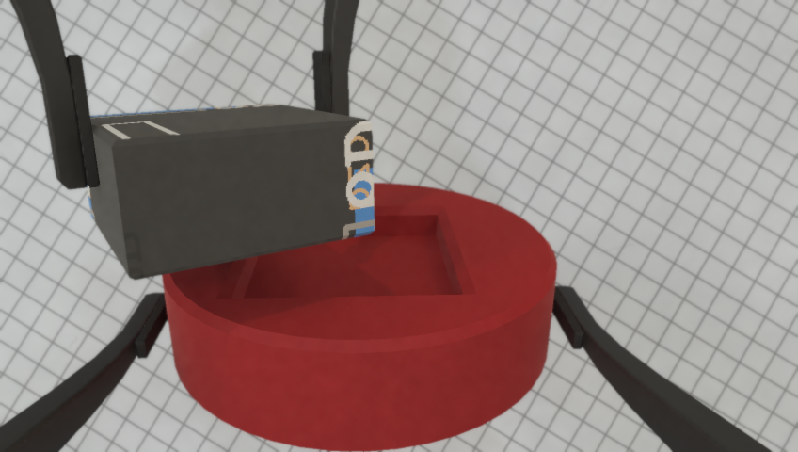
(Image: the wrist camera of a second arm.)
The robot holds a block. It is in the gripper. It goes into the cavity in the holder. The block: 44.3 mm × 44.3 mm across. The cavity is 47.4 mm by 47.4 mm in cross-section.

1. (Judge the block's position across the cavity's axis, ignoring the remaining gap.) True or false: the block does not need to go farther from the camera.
False
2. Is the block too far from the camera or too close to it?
Too close to the camera, by 13.4 mm.
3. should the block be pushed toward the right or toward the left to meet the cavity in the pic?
toward the right
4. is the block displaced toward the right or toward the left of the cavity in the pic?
toward the left
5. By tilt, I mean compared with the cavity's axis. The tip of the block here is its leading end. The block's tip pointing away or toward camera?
toward
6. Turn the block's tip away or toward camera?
away
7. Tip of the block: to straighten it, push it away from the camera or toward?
Away
